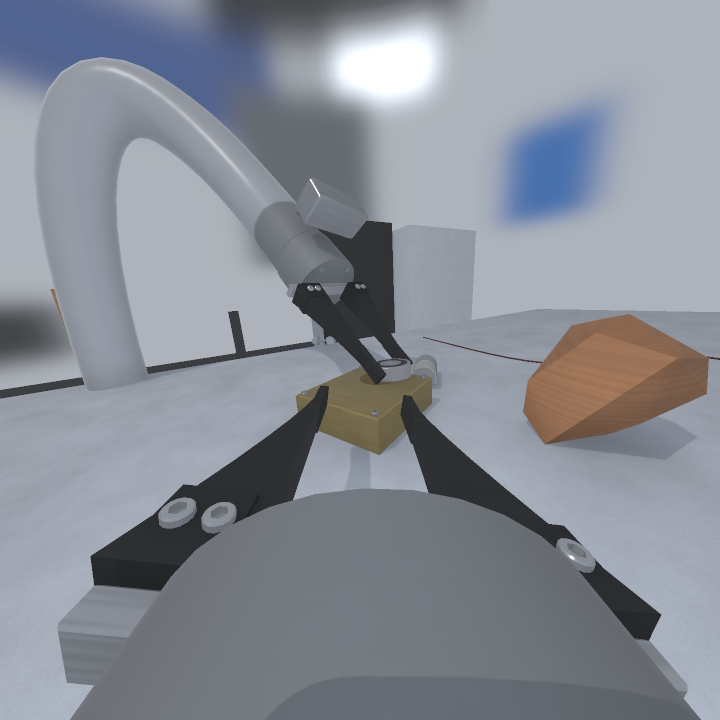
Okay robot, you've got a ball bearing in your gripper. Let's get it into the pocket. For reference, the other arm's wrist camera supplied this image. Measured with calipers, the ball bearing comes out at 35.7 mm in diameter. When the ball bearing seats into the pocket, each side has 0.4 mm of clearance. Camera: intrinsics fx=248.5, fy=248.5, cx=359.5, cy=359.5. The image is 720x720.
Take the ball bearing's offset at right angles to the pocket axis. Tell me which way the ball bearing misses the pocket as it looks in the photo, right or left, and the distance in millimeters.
Right, 11.6 millimeters
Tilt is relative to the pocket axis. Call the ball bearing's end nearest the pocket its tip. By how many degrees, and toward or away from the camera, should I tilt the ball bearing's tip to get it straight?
3 degrees, away from the camera.
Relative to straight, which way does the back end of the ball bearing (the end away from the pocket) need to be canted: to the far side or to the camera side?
Camera side
